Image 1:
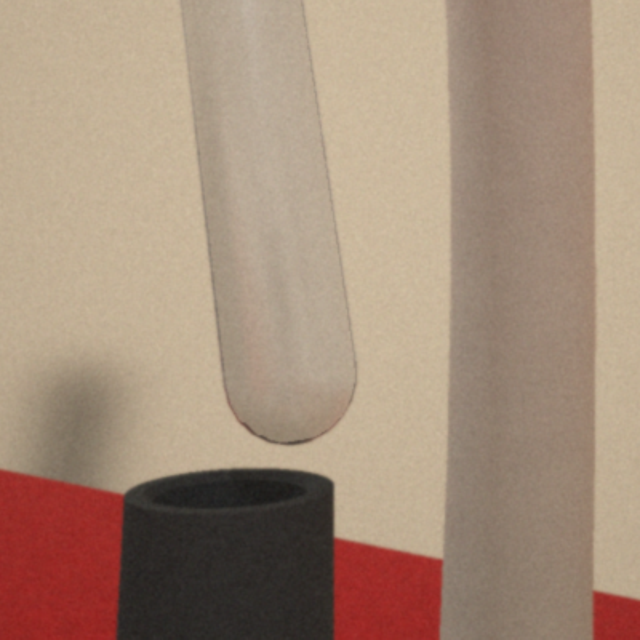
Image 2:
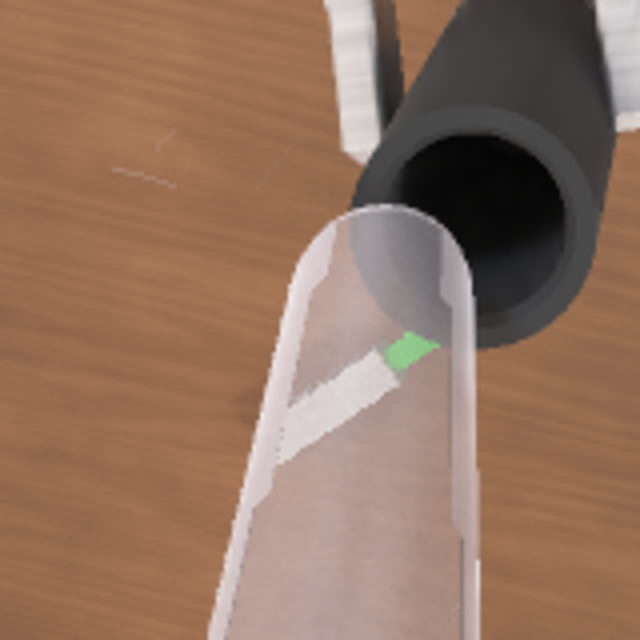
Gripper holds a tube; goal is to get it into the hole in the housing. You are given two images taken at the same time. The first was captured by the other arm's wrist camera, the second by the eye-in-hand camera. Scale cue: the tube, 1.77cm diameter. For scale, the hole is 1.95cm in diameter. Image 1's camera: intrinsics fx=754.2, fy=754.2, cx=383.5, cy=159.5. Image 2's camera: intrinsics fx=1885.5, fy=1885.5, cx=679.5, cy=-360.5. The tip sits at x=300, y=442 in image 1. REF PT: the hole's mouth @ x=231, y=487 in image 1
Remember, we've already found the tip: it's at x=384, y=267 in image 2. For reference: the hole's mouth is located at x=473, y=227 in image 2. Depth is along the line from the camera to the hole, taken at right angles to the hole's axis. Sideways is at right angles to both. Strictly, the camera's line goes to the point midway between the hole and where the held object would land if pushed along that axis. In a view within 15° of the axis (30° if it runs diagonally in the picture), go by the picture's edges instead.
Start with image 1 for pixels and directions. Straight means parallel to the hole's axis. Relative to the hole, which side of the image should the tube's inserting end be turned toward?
Left
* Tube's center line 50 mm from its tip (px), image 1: x=252, y=77
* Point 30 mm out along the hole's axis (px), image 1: x=238, y=250
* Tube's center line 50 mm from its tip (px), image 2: x=359, y=506
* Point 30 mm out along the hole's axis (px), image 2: x=426, y=352
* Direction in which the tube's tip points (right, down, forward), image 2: [-0.12, -0.03, 0.99]
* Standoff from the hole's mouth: 5.2 mm
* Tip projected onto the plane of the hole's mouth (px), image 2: x=394, y=247
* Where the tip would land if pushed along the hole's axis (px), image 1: x=299, y=485
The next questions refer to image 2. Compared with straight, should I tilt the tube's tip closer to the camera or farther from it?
Closer to the camera.
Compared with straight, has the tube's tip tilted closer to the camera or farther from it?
Farther from the camera.
